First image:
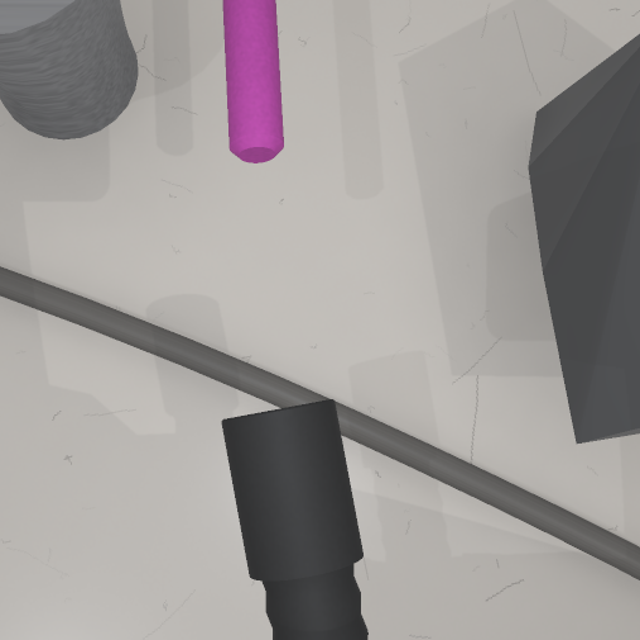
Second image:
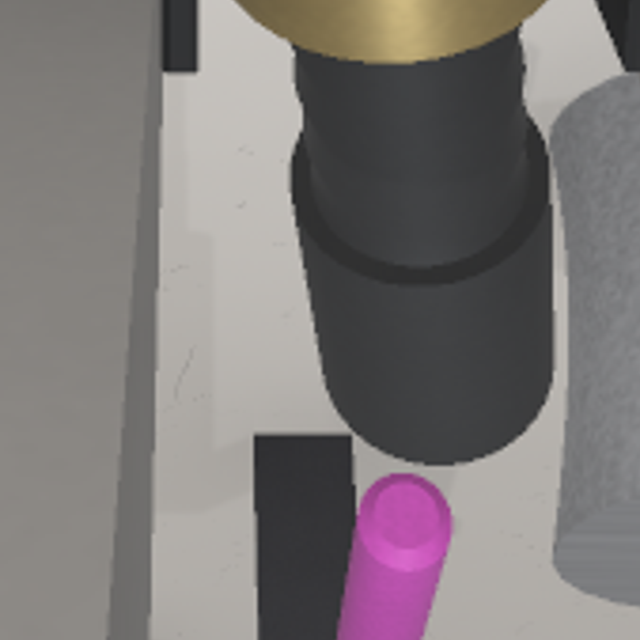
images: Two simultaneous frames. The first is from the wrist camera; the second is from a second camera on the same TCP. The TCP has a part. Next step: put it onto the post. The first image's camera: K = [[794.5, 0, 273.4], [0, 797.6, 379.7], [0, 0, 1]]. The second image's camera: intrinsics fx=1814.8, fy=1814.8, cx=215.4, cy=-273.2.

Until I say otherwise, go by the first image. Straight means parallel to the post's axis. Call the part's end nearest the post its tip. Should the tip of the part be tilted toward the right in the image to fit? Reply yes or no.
yes

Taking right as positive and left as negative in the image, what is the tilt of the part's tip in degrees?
-8°

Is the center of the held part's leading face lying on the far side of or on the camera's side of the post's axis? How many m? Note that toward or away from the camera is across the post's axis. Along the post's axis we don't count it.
0.0025 m to the camera's side

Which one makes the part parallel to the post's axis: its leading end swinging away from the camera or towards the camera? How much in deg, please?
7 deg away

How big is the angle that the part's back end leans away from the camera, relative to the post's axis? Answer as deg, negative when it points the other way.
7
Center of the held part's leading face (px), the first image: (277, 409)
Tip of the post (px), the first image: (257, 155)
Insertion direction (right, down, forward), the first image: [-0.05, -0.99, 0.16]
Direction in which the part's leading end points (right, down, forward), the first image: [-0.18, -0.98, 0.04]
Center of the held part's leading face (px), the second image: (436, 356)
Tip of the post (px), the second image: (406, 515)
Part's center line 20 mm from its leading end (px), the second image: (421, 195)
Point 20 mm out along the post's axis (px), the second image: (425, 429)
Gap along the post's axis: 0.0403 m
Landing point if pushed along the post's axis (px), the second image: (395, 544)
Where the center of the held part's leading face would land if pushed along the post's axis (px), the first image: (263, 147)

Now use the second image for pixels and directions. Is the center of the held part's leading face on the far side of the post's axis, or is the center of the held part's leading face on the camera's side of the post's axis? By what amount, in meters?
0.0027 m to the camera's side

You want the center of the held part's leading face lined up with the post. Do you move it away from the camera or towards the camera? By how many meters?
0.0027 m away

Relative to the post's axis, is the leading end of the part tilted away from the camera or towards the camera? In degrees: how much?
4 deg towards

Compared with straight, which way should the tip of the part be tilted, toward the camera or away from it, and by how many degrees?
Away from the camera, 4°
